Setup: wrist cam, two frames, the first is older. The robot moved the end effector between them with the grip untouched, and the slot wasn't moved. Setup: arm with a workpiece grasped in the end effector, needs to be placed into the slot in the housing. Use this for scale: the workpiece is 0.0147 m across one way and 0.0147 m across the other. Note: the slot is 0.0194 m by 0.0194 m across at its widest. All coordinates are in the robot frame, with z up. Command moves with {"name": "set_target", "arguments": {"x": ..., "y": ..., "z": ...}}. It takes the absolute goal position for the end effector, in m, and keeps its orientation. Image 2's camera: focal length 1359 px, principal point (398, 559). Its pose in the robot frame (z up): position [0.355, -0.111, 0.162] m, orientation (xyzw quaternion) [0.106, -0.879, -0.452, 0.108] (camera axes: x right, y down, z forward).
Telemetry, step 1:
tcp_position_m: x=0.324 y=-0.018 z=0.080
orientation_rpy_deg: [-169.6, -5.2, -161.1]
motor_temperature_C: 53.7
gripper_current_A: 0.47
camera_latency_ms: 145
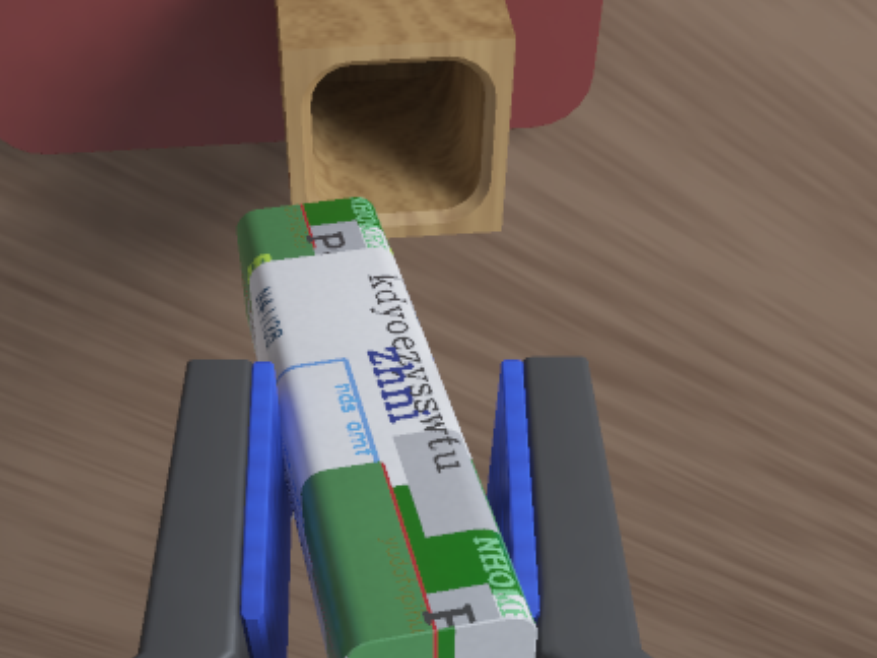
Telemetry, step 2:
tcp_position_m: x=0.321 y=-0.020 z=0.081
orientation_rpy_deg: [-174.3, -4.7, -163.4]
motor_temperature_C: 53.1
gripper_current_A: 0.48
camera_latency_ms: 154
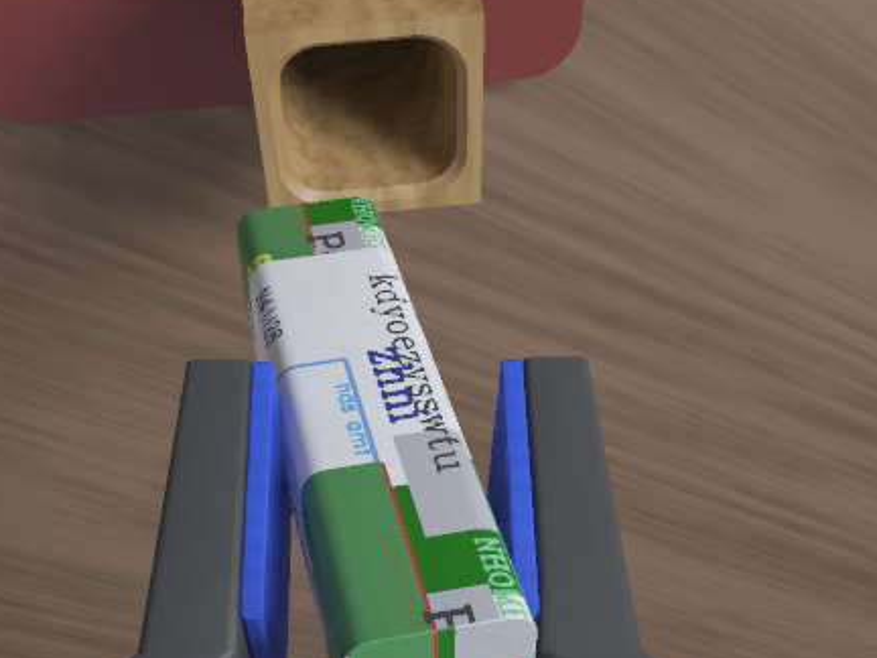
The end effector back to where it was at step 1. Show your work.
Now at x=0.321 y=-0.020 z=0.081
Move by x=0.003 y=0.002 z=-0.001
x: 0.321 + 0.003 = 0.324
y: -0.020 + 0.002 = -0.018
z: 0.081 - 0.001 = 0.080
Final answer: {"name": "set_target", "arguments": {"x": 0.324, "y": -0.018, "z": 0.080}}
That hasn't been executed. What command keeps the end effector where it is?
{"name": "set_target", "arguments": {"x": 0.321, "y": -0.020, "z": 0.081}}
